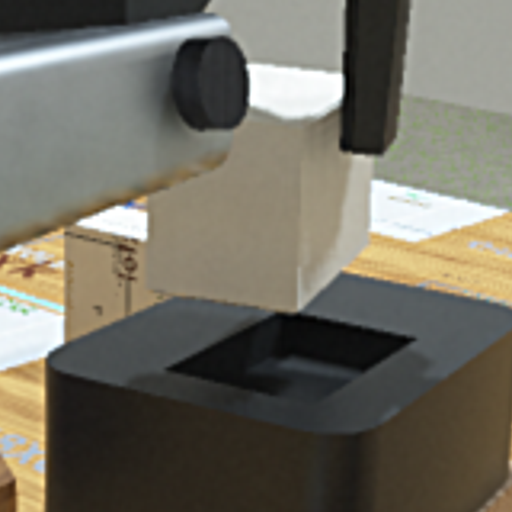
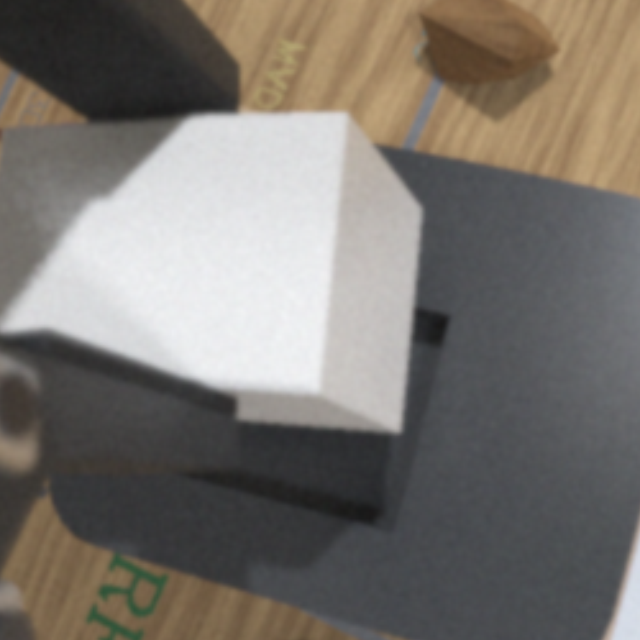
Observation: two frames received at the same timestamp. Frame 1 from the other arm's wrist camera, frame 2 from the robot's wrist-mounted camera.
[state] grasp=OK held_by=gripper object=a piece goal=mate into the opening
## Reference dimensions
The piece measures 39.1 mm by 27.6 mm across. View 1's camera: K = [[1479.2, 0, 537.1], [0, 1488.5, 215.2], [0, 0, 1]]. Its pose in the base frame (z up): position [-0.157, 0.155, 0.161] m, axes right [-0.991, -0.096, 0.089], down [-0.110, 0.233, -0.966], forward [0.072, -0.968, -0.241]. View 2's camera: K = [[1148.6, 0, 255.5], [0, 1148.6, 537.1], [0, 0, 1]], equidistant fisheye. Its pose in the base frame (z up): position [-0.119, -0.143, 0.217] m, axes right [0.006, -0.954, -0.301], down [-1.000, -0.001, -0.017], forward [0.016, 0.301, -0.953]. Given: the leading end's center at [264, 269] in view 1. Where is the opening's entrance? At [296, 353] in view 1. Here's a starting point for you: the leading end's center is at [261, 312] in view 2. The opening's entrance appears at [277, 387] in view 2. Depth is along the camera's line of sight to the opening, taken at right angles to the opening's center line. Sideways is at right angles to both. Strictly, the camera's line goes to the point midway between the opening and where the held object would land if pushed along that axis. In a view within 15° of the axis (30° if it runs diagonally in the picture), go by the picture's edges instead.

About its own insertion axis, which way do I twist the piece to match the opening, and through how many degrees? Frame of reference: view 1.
Clockwise, through 9 degrees.
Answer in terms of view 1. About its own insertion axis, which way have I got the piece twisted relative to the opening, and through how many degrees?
Counterclockwise, through 9 degrees.
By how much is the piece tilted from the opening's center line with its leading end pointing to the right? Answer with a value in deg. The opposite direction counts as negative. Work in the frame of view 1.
1
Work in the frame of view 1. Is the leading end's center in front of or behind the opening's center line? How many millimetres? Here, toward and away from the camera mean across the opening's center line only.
3.9 mm behind
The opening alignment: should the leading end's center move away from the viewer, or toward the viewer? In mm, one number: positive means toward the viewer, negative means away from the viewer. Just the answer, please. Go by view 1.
3.9
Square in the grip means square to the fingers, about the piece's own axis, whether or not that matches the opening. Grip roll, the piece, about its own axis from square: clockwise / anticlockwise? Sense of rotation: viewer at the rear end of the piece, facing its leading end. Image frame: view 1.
clockwise
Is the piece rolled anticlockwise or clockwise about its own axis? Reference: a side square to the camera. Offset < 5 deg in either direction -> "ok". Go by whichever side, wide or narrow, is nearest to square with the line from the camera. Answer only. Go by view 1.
clockwise
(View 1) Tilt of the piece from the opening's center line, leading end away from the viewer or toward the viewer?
away
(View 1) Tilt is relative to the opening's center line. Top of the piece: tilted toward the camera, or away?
Toward
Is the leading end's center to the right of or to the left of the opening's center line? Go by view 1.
left
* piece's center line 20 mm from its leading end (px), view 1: [266, 164]
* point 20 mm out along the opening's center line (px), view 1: [302, 248]
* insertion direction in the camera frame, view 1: [-0.09, 0.97, 0.24]
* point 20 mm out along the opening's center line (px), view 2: [230, 364]
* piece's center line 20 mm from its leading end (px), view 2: [197, 275]
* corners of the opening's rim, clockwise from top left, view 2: [170, 256], [450, 315], [394, 533], [116, 457]
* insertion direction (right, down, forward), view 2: [0.30, 0.02, 0.95]
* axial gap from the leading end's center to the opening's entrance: 14.6 mm
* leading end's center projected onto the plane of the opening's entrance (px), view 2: [292, 334]
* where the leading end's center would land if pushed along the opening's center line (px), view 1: [260, 344]
